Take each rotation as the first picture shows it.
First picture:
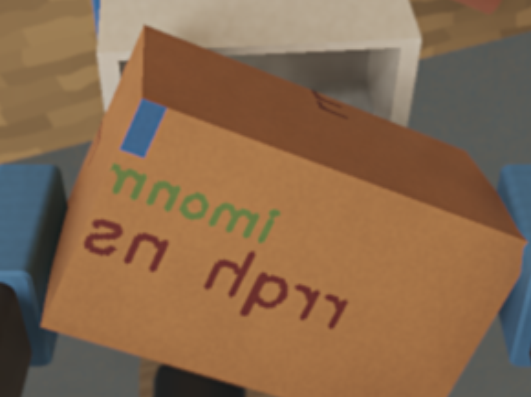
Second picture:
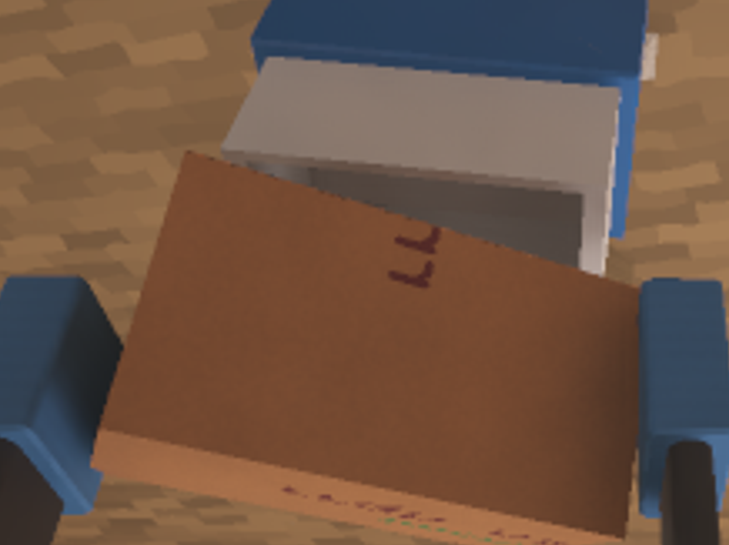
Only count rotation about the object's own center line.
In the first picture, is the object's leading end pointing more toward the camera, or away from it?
away

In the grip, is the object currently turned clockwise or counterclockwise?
clockwise

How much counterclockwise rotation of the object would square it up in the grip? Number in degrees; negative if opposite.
25
